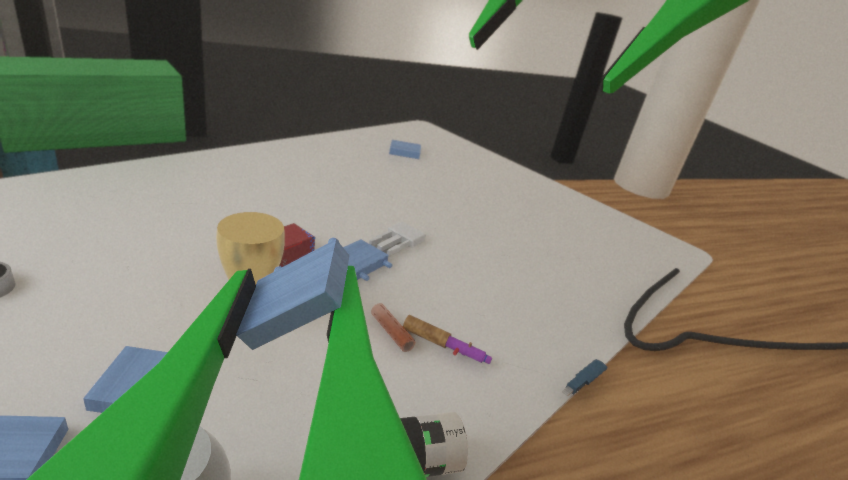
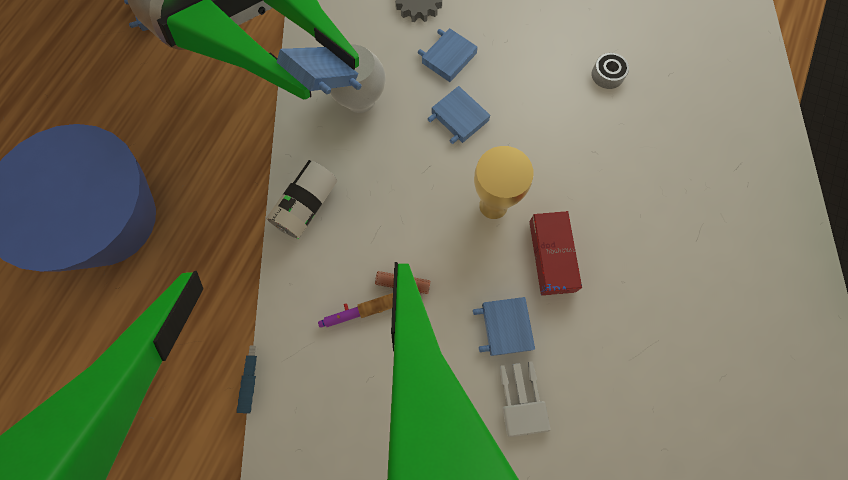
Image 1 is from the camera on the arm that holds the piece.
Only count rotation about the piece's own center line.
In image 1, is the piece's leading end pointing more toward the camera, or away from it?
Away
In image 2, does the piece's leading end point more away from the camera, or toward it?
Toward
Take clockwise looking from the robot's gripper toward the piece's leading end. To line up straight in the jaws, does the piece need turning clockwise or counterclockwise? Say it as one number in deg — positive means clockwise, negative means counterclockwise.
28
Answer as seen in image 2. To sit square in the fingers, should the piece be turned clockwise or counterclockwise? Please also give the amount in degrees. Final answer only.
Counterclockwise, 28°
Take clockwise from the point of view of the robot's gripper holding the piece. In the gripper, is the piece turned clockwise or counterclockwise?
Counterclockwise
